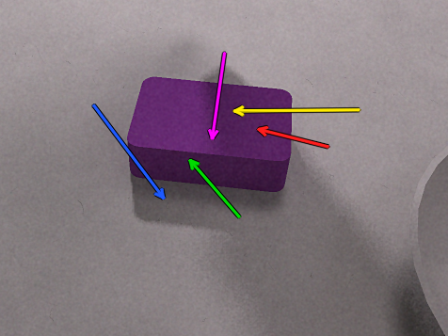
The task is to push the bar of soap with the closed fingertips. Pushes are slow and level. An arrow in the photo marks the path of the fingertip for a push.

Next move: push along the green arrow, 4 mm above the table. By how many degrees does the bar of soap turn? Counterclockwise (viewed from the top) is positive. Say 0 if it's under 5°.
-14
